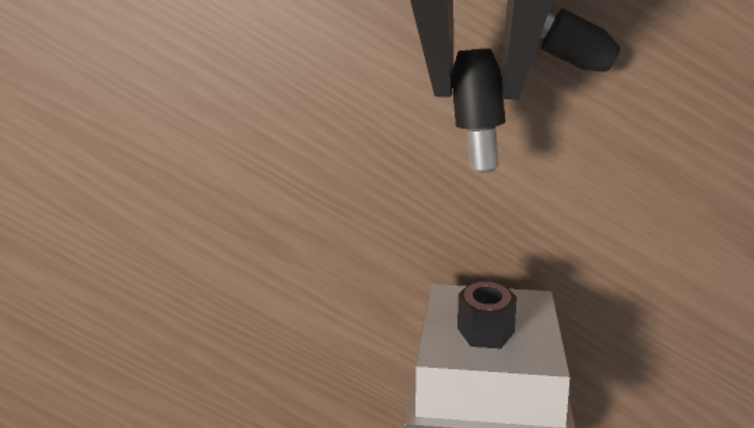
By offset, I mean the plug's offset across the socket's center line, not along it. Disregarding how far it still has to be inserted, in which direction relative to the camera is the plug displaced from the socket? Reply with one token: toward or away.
away
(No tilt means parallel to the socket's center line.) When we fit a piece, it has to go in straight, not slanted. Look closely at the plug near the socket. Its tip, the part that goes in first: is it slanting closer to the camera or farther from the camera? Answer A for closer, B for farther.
A
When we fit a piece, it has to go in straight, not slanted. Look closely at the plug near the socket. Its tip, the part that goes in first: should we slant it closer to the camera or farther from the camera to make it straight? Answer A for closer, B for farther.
B
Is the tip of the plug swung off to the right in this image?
Yes.
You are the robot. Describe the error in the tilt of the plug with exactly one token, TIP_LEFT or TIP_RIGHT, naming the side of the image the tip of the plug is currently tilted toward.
TIP_RIGHT
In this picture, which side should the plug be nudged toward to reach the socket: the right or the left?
It should be nudged toward the right.
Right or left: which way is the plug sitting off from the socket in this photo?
left
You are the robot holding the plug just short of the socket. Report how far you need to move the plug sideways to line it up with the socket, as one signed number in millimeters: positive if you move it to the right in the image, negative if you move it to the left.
+2 mm
